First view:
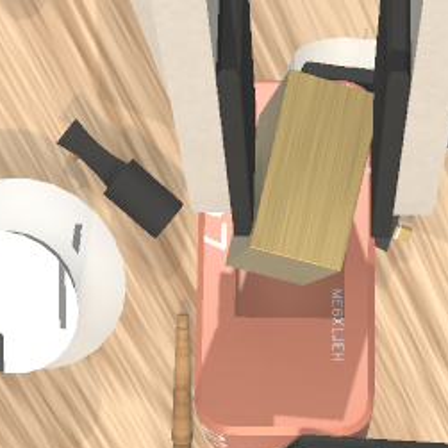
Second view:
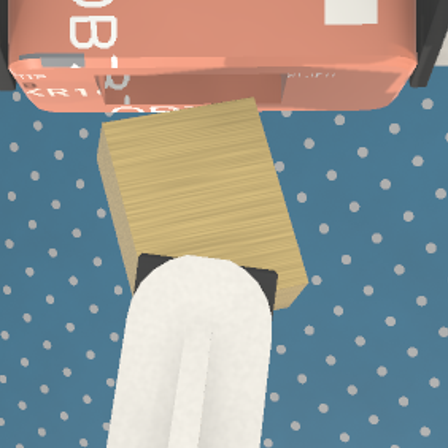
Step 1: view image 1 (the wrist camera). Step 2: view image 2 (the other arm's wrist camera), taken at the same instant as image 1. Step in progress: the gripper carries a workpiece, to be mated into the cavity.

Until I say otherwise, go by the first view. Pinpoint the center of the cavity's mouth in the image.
(290,232)
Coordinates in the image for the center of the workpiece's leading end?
(281,201)
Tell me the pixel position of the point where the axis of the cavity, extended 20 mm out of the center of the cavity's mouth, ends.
(288,172)
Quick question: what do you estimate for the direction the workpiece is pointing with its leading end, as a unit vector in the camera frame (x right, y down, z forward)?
[-0.18, -0.12, 0.98]
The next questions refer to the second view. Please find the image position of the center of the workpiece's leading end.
(173,128)
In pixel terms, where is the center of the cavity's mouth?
(192,90)
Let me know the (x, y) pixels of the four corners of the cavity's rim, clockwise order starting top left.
(93,75), (288,73), (281,103), (105,104)
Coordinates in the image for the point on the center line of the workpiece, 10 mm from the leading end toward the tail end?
(192,196)
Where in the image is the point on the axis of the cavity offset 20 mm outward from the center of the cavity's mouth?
(193,240)
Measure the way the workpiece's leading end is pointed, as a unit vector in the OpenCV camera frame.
[-0.26, -0.95, 0.19]
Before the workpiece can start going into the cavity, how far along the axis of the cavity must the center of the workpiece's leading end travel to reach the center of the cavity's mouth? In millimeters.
4.7 mm
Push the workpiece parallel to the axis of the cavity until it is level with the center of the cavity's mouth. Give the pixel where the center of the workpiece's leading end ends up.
(173,92)
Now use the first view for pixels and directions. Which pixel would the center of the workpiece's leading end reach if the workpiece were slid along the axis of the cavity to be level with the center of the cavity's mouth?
(282,214)
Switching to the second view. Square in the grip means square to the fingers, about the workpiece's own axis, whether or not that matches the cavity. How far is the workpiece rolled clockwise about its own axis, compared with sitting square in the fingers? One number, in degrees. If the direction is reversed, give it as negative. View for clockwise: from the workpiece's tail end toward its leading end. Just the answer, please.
13
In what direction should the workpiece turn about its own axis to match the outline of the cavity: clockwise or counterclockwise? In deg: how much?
11° counterclockwise
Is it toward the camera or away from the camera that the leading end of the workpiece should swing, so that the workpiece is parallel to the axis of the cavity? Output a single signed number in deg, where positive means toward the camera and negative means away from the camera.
11
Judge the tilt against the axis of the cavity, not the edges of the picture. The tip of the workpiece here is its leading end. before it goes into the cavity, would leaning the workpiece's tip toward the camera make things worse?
no
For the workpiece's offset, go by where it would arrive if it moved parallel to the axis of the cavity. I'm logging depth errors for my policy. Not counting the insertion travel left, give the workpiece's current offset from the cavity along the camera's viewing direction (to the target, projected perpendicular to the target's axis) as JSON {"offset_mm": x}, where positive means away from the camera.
{"offset_mm": 1.3}
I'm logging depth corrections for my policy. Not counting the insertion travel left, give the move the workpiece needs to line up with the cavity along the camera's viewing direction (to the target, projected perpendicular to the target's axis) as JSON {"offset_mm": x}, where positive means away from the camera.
{"offset_mm": -1.3}
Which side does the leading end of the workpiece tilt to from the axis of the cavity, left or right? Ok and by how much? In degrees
14° left
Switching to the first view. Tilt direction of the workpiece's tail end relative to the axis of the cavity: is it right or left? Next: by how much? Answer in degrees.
9° right
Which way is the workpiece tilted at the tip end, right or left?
Left
